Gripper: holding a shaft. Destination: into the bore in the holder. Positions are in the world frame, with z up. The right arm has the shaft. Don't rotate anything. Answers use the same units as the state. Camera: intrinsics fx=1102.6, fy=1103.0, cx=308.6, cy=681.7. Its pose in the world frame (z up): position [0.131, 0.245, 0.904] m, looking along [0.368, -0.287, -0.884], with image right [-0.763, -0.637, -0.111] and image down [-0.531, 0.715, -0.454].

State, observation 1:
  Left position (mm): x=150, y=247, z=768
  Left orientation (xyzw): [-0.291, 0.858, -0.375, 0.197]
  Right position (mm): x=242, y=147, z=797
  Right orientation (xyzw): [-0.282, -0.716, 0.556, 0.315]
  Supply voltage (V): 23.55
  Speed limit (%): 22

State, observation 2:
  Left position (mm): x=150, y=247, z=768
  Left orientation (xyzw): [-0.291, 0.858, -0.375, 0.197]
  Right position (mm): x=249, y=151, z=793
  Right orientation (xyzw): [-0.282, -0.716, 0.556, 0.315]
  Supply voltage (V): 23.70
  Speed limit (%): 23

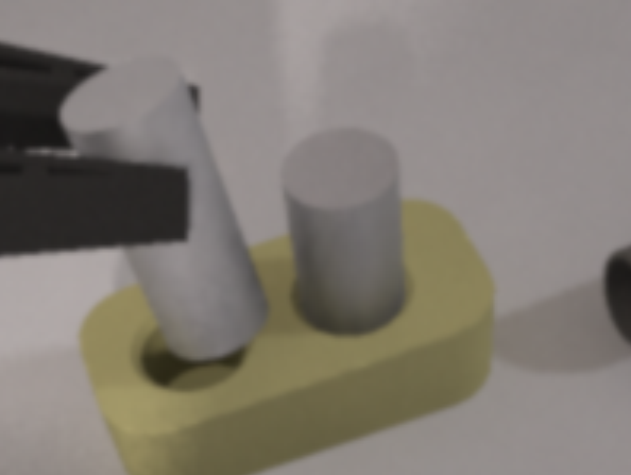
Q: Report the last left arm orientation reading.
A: [-0.291, 0.858, -0.375, 0.197]
